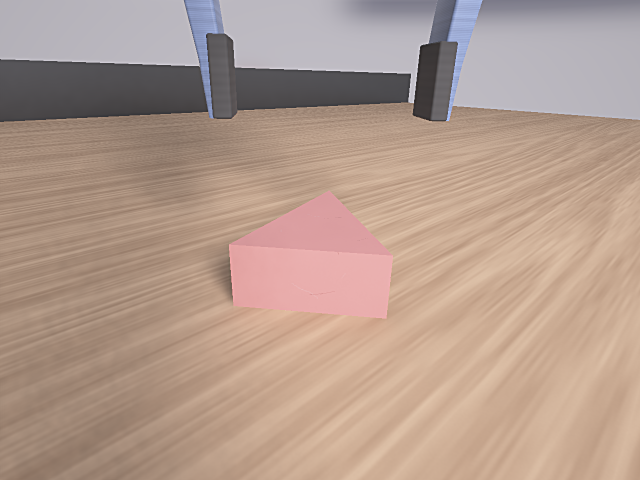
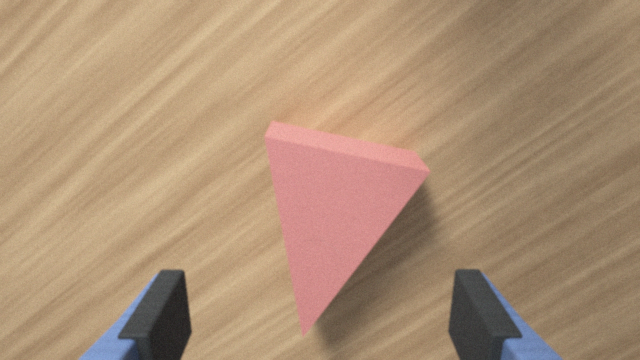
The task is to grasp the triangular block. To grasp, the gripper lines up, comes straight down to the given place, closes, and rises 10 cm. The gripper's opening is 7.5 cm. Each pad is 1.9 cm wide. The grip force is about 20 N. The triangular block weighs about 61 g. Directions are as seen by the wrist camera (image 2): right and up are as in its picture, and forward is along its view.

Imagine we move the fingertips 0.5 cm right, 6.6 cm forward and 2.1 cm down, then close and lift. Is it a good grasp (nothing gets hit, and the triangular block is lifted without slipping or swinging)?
Yes.

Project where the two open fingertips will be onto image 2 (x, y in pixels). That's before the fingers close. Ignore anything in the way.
(245, 306) and (416, 306)
